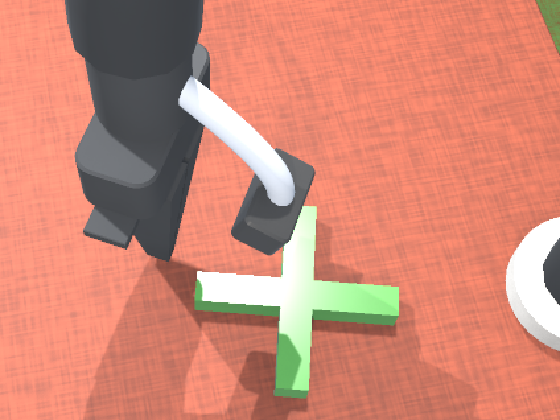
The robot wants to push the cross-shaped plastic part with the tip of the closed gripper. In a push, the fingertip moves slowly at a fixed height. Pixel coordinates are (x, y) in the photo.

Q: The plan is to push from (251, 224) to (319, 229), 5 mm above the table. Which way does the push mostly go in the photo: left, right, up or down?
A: right

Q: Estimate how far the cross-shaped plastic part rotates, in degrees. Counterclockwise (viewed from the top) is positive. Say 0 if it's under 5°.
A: -24
